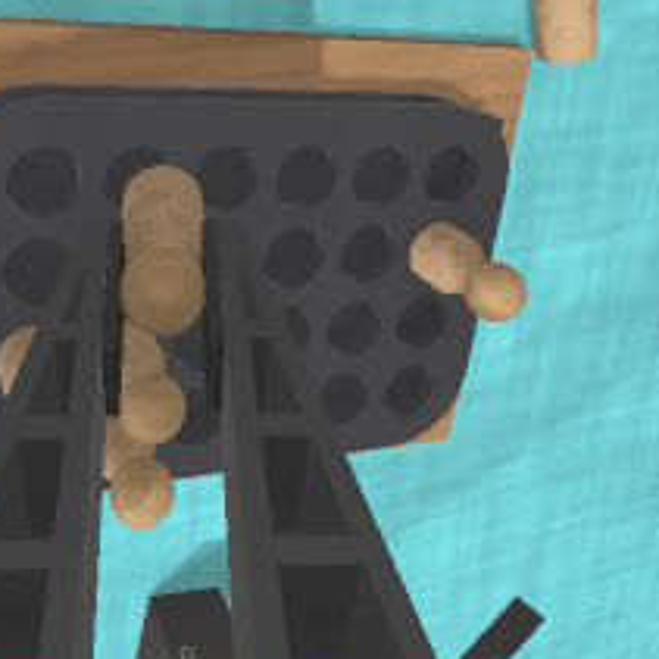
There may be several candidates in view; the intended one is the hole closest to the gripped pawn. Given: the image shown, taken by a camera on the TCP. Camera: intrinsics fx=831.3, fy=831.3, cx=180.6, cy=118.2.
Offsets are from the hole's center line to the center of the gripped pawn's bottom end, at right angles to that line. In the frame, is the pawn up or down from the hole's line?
It's up from the line in the frame.
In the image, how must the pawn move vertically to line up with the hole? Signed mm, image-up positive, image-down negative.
-2 mm
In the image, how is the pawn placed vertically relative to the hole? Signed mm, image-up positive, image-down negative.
+2 mm
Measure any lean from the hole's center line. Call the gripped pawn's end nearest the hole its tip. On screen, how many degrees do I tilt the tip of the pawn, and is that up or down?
2.7°, down
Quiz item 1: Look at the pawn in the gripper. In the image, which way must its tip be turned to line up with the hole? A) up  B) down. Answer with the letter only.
B
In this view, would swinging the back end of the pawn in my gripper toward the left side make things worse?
Yes
